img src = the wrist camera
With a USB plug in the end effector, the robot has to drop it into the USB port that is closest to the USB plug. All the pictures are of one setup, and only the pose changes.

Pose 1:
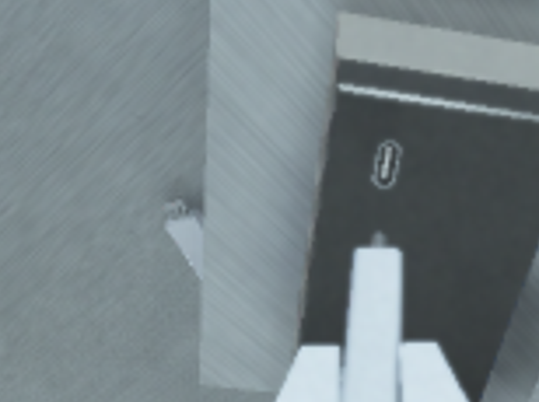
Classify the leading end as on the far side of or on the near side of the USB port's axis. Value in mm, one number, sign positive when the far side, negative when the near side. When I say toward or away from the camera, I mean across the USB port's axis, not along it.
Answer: +5
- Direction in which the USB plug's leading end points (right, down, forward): [0.02, -0.70, 0.72]

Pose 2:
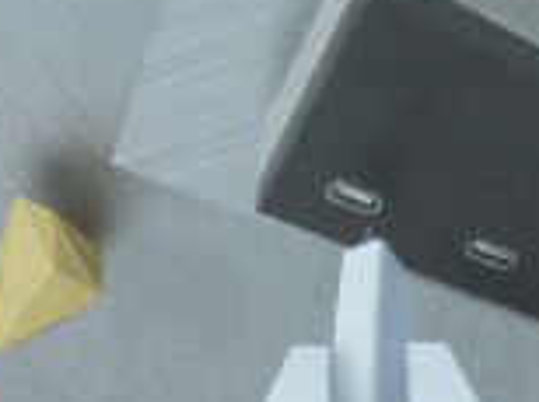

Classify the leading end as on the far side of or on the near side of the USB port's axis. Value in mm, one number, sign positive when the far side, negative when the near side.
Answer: +4
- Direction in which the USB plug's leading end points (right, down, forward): [0.03, -0.74, 0.67]

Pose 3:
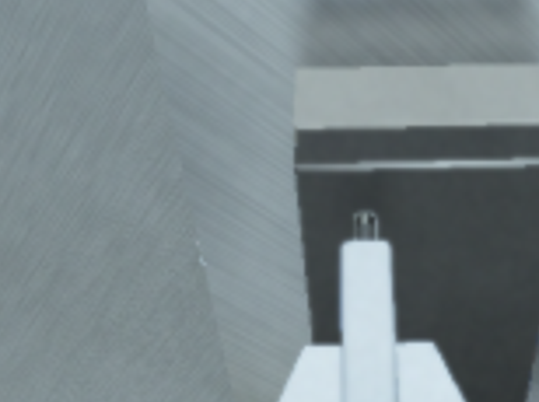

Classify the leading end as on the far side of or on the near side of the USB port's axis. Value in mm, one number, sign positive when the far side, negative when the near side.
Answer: 0
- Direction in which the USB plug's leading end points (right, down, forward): [-0.04, -0.75, 0.66]

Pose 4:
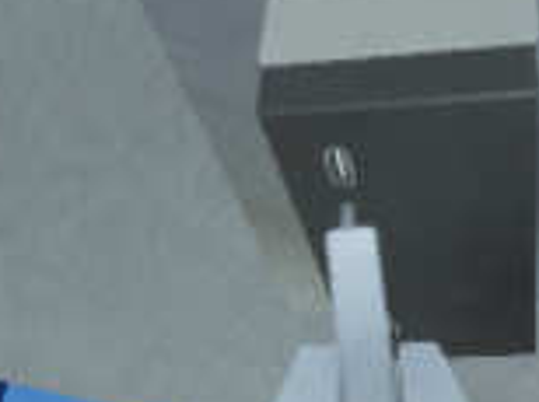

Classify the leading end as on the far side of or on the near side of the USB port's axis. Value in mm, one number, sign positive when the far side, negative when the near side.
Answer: -2
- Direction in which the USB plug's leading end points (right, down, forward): [-0.11, -0.86, 0.50]

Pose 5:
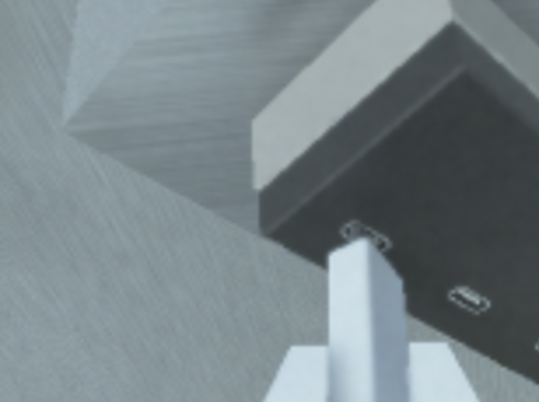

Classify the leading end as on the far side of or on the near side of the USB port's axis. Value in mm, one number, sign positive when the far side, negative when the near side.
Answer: 0
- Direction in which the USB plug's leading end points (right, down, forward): [-0.04, -0.75, 0.66]
